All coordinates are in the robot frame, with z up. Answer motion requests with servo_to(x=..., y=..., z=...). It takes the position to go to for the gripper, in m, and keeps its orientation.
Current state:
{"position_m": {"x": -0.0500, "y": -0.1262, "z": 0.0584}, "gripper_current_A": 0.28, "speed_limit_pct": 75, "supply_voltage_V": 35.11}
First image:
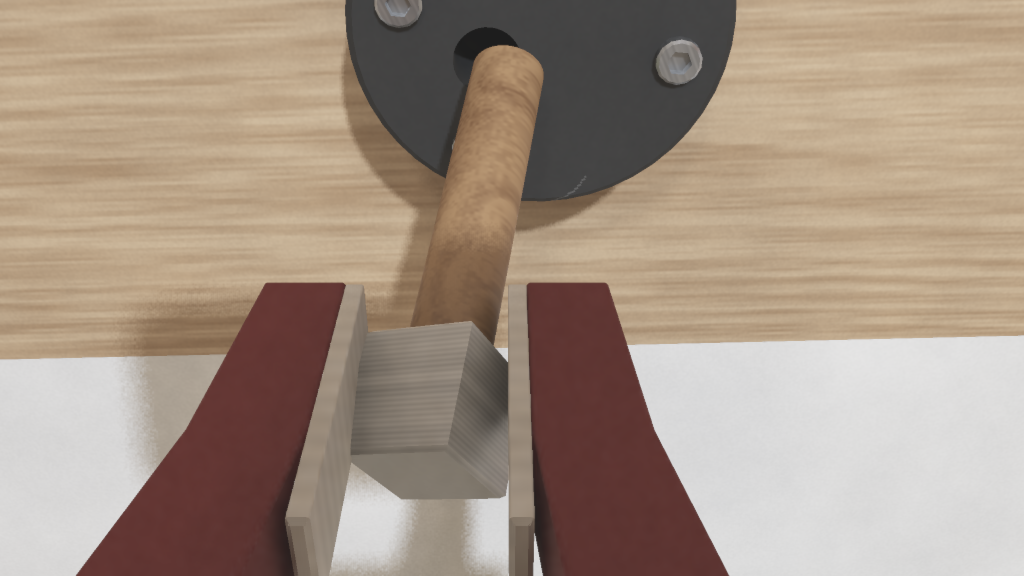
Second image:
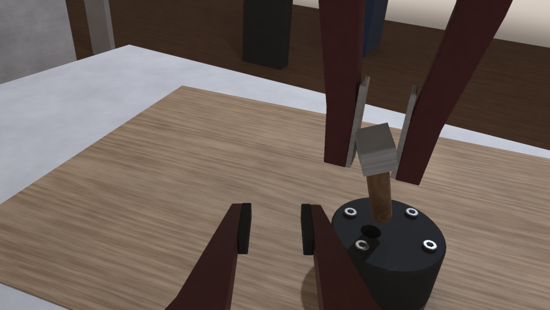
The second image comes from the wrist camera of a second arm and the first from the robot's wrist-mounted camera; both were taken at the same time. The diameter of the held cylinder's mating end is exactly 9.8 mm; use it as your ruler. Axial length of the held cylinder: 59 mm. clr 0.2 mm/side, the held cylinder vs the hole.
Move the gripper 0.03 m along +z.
servo_to(x=-0.0500, y=-0.1262, z=0.0884)
